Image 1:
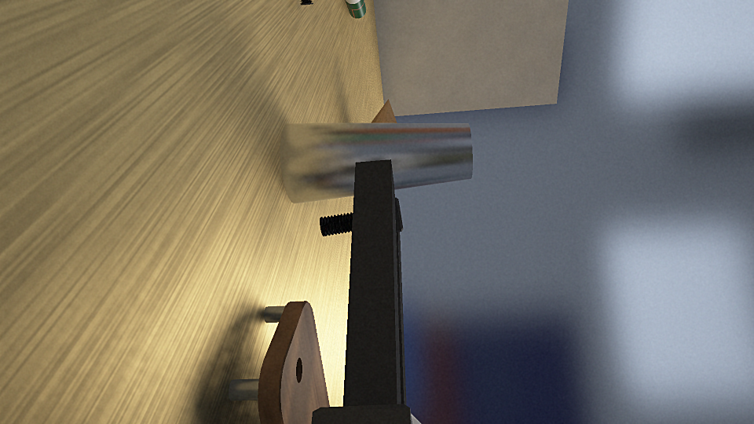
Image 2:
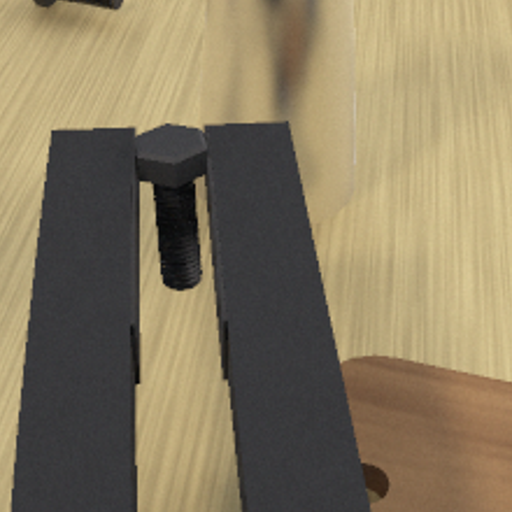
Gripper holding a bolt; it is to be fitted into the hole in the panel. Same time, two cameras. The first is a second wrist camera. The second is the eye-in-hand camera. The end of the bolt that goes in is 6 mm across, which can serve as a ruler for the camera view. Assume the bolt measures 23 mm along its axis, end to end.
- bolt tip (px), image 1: (321, 226)
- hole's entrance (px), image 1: (299, 370)
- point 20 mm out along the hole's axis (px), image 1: (371, 367)
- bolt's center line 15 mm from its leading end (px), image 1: (372, 218)
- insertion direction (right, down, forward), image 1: [-0.99, 0.06, 0.09]
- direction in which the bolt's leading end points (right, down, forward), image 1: [-0.99, 0.16, 0.05]
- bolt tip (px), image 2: (182, 279)
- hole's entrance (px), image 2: (363, 483)
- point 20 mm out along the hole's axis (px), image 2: (377, 380)
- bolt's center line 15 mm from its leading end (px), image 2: (174, 191)
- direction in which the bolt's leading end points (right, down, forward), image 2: [0.02, 0.90, 0.43]
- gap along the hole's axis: 7 mm
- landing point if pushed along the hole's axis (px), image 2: (183, 315)
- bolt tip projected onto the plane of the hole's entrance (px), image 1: (296, 228)
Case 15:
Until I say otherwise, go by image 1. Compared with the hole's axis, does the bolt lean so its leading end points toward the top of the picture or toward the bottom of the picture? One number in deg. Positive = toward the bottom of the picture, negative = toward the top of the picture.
6
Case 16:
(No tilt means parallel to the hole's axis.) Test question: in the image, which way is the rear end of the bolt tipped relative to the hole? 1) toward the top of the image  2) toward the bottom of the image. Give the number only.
1
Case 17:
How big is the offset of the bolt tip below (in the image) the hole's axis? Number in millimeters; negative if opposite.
-40
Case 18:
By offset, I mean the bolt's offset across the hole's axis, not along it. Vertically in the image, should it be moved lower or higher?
Lower
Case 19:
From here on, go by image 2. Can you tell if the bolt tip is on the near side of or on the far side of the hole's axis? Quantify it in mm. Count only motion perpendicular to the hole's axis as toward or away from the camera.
far side, 30 mm
